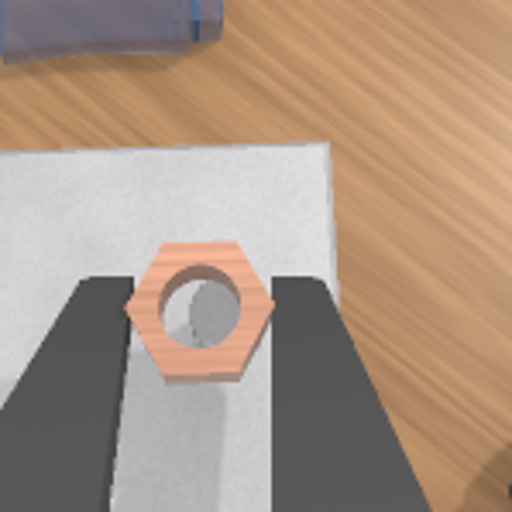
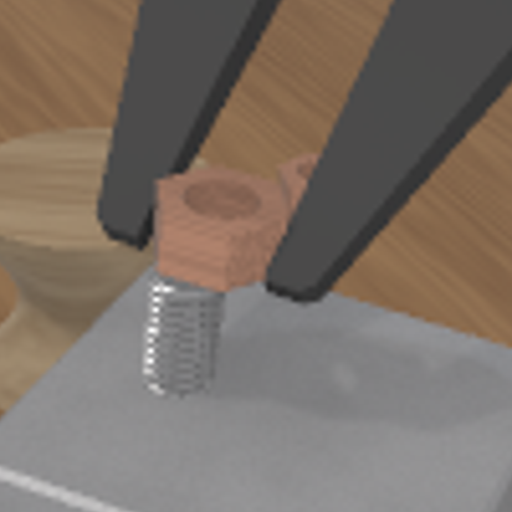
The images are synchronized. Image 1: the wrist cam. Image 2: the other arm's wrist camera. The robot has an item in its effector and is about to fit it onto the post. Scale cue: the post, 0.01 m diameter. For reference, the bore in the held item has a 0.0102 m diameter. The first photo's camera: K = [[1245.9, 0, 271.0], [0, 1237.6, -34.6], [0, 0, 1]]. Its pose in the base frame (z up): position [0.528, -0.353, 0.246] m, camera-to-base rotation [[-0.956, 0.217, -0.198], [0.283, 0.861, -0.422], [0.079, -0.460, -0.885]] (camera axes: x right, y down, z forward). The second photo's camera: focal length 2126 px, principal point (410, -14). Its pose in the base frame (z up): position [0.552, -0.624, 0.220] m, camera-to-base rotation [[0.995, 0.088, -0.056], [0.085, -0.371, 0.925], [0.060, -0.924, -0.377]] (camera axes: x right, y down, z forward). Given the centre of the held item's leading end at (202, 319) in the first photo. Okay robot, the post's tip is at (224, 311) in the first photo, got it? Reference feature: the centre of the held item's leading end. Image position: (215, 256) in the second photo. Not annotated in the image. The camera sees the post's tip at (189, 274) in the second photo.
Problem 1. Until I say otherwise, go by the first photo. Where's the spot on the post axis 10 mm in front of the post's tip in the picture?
(222, 294)
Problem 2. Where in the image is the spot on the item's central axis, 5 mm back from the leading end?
(200, 311)
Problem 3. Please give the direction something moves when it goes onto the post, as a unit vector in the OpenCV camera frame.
[0.00, 0.46, 0.89]
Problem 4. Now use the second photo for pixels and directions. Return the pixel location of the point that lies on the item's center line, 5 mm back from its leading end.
(219, 223)
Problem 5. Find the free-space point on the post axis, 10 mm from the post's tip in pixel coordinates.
(196, 207)
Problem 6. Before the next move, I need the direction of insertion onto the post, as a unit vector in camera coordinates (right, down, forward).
[-0.13, 0.91, 0.40]
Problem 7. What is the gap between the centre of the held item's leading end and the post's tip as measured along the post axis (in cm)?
0.28 cm
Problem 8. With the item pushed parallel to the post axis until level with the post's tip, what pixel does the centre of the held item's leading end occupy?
(213, 275)
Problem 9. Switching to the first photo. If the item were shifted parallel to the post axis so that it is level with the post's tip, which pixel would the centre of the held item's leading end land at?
(203, 323)
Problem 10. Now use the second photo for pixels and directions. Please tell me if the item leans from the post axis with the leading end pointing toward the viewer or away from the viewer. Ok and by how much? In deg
Toward, 1 degree
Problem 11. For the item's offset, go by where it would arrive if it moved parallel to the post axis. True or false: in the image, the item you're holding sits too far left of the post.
False
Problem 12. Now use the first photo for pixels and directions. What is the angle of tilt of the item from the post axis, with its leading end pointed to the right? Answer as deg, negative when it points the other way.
0
